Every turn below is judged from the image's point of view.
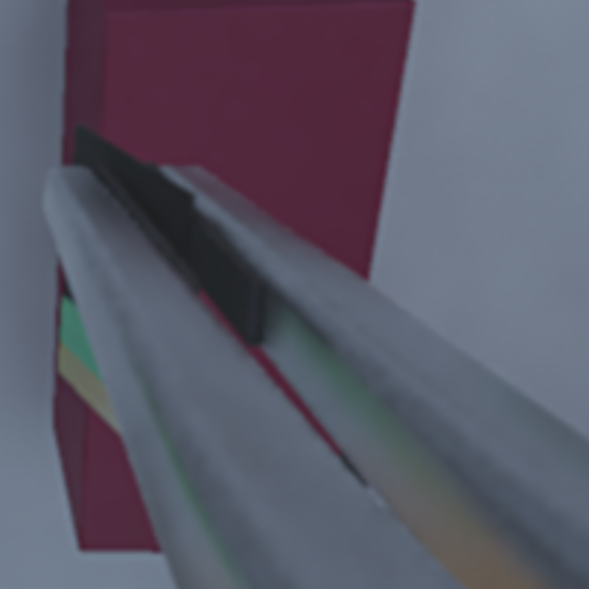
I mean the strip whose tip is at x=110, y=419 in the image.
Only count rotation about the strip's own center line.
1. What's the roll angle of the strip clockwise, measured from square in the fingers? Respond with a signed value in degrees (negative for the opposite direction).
-16
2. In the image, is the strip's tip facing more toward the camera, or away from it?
away
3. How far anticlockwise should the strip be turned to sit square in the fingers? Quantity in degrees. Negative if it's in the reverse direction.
-16
